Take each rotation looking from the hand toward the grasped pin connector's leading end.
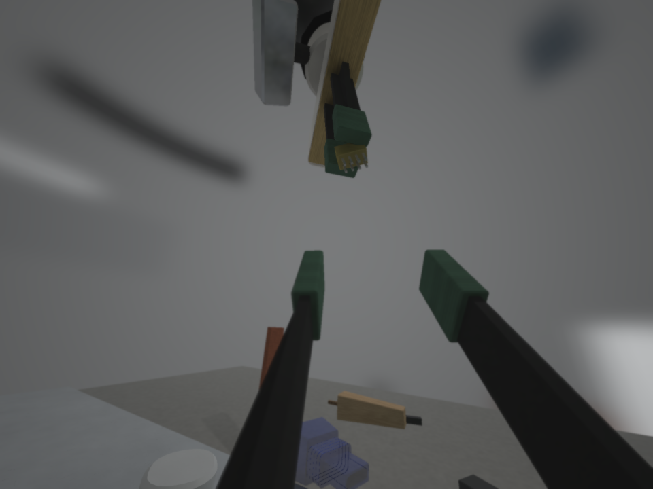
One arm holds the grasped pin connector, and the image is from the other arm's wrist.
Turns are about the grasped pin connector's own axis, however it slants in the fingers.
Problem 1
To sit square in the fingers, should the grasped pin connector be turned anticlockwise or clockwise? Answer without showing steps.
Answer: anticlockwise
